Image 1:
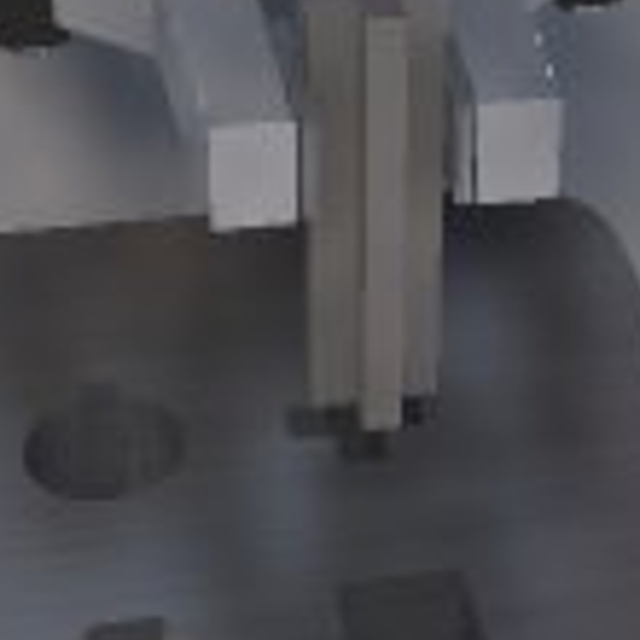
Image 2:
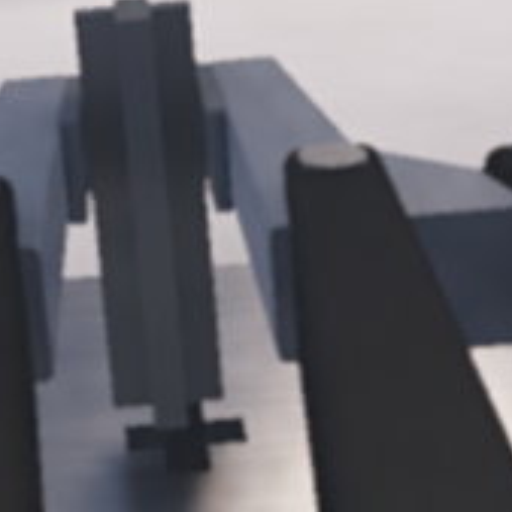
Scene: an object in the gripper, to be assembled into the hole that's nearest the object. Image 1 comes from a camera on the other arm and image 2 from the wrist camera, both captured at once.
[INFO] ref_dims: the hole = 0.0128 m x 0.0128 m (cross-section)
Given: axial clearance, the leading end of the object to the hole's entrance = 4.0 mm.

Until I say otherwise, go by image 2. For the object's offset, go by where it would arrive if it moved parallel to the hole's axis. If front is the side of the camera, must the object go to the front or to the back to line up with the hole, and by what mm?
To the front, 1.0 mm.

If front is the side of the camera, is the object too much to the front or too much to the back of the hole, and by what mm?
Too much to the back, 1.0 mm.

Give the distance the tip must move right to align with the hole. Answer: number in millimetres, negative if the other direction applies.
1.4

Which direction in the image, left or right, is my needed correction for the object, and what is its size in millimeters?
Right, 1.4 mm
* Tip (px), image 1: [371, 388]
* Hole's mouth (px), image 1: [354, 416]
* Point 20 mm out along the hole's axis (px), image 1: [354, 241]
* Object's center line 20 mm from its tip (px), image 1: [372, 209]
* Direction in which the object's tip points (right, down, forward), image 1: [-0.06, 0.84, 0.54]
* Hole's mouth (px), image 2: [185, 434]
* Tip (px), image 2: [168, 395]
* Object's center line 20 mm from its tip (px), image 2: [151, 217]
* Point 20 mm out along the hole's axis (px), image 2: [169, 257]
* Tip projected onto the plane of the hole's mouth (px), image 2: [171, 429]
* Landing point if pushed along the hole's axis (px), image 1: [371, 421]
